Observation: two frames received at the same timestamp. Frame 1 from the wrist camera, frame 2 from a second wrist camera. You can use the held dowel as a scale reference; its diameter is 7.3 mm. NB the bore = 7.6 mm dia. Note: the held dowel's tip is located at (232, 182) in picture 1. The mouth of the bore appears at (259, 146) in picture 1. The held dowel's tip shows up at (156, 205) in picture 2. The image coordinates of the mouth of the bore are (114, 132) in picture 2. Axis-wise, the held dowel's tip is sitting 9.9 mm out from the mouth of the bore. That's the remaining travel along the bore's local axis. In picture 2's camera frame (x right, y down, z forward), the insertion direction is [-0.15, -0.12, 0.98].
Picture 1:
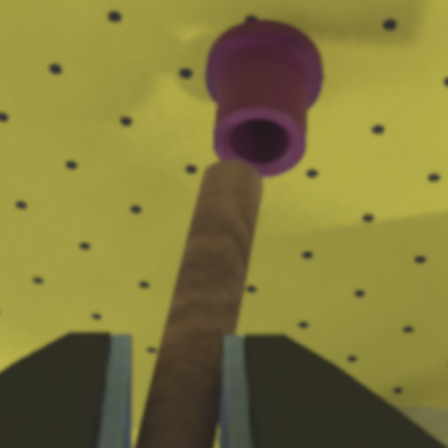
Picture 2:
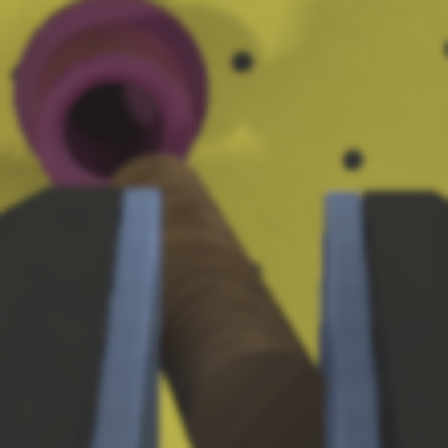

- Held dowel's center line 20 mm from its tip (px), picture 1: (202, 319)
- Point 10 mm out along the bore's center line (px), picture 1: (255, 202)
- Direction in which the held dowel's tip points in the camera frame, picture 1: [0.14, -0.70, 0.70]
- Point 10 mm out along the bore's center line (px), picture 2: (115, 167)
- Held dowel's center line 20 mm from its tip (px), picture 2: (198, 291)
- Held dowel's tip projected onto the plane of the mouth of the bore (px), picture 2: (151, 169)
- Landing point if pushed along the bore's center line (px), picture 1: (237, 127)

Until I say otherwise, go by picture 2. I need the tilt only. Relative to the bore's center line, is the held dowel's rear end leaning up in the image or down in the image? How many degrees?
1° up

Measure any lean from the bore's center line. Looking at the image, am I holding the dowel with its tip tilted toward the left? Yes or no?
Yes

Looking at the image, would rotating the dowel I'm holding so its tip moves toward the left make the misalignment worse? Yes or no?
Yes

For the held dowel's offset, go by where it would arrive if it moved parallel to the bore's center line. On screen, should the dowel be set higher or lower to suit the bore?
higher

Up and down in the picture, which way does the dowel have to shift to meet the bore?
Up

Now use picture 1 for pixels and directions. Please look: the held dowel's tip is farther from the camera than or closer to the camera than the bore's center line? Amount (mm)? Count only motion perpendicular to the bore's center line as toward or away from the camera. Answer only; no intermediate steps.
3 mm closer

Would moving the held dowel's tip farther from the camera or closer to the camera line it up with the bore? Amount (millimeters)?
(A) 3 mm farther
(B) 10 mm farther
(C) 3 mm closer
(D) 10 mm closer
A
